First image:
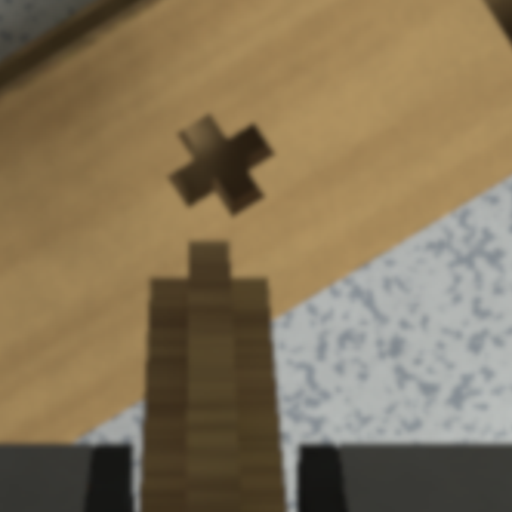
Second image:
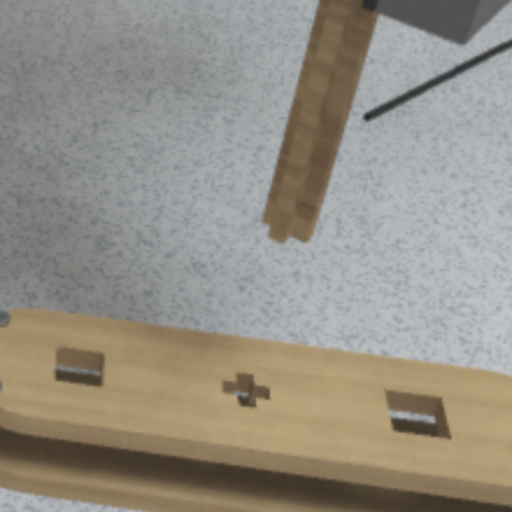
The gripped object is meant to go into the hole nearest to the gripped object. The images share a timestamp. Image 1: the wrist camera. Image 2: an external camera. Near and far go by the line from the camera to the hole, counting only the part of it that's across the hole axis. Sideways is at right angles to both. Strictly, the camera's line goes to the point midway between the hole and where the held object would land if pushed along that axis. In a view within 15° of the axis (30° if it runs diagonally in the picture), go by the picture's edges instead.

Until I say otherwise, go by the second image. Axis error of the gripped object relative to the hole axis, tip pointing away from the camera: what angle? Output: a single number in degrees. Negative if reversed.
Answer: 2
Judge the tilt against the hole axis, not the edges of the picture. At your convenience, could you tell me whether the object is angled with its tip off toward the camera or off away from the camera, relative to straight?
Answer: Away
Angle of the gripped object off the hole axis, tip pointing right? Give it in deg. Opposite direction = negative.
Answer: 0
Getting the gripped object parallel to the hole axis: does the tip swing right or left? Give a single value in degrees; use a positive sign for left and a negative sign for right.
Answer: 0
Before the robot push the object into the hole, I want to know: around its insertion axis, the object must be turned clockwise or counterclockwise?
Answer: Counterclockwise
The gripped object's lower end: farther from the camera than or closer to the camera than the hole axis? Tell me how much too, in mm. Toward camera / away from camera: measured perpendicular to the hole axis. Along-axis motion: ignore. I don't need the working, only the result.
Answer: farther, 0.2 mm
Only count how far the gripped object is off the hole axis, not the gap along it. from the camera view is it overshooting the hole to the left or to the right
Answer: to the left
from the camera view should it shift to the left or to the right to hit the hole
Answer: to the right
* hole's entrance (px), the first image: (221, 165)
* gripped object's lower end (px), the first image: (209, 296)
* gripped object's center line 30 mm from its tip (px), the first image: (211, 450)
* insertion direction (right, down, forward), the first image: [0.00, -0.27, 0.96]
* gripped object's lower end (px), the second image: (287, 228)
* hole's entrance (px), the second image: (246, 389)
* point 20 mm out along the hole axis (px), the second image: (267, 314)
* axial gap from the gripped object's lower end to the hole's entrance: 40.2 mm
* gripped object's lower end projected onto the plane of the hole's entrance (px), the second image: (241, 387)
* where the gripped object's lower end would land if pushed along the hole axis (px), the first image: (210, 166)
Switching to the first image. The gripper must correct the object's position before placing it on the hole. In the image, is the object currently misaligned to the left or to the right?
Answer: To the left
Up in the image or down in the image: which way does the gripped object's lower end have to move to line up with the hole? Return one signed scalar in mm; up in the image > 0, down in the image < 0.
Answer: 0.1
